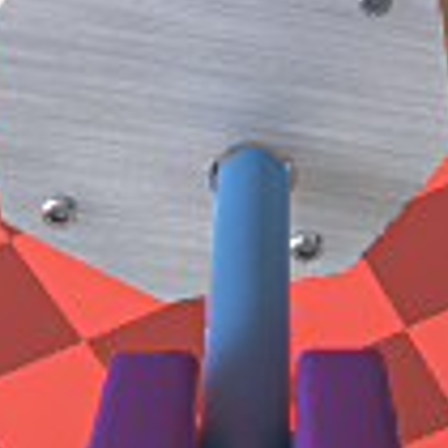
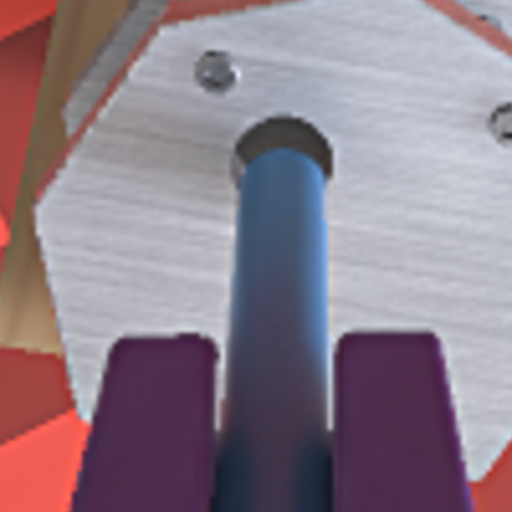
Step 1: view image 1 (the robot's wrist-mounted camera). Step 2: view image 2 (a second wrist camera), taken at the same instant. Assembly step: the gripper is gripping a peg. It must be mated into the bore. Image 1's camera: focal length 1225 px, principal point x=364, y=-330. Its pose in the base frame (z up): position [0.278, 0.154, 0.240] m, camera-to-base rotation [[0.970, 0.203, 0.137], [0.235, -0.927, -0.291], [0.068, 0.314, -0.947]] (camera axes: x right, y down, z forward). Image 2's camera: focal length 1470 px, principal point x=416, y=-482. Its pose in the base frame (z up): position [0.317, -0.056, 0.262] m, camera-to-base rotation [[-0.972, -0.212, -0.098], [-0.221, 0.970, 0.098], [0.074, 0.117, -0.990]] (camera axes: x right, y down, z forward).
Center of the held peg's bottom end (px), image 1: x=252, y=178
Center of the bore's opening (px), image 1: x=253, y=177
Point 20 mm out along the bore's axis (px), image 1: x=250, y=292
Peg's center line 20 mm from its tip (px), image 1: x=249, y=296
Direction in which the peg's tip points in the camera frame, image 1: [-0.07, -0.31, 0.95]
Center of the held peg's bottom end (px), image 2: x=282, y=190
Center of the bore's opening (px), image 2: x=282, y=164
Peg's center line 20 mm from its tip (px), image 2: x=278, y=303
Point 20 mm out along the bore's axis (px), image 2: x=278, y=273
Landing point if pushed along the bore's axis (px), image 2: x=282, y=178
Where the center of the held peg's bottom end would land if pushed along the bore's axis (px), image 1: x=253, y=166
